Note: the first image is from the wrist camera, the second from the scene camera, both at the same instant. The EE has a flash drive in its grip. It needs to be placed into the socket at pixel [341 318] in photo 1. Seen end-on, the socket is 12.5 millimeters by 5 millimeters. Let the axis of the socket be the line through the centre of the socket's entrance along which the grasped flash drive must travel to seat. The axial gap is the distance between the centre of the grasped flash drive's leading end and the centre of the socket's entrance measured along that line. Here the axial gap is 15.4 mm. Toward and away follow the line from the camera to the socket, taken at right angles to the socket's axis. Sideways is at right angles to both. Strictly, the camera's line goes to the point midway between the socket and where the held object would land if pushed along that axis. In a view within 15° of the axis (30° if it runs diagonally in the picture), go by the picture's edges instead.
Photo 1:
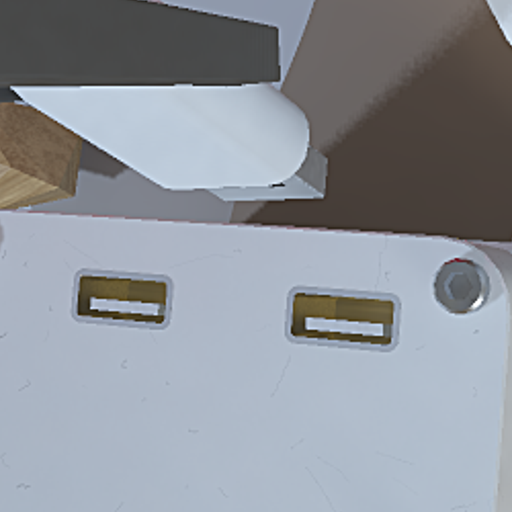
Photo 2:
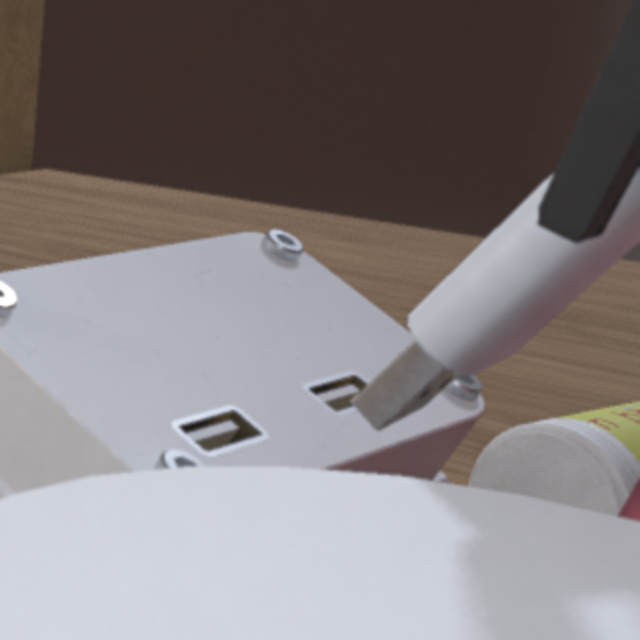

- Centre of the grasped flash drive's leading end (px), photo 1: x=275, y=180
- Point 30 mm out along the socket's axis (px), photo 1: x=220, y=307
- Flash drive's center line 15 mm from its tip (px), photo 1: x=215, y=137
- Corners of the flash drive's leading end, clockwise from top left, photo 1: x=228, y=162, x=328, y=158, x=325, y=198, x=224, y=201
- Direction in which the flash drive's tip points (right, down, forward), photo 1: [0.47, 0.30, 0.83]
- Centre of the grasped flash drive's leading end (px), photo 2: x=386, y=405
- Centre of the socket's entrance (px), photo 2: x=220, y=430
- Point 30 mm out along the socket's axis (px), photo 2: x=346, y=230
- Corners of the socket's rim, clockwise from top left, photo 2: x=175, y=426, x=234, y=409, x=264, y=434, x=206, y=453
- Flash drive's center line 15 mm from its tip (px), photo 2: x=479, y=318
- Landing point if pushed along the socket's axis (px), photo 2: x=318, y=503
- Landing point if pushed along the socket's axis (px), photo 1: x=333, y=193

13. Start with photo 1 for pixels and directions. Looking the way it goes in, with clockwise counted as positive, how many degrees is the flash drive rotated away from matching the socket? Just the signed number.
-5

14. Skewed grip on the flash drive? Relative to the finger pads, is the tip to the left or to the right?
Left

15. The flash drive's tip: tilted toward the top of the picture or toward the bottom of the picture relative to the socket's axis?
Down

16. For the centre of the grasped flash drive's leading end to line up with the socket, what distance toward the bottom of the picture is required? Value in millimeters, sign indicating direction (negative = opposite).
14.0

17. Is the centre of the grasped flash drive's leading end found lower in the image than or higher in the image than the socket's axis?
Higher

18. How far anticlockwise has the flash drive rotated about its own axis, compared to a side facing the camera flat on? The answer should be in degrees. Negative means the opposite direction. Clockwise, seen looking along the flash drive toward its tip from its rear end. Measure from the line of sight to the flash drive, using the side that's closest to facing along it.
34

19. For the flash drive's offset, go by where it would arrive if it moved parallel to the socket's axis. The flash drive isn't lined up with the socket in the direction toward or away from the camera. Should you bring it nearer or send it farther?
Nearer
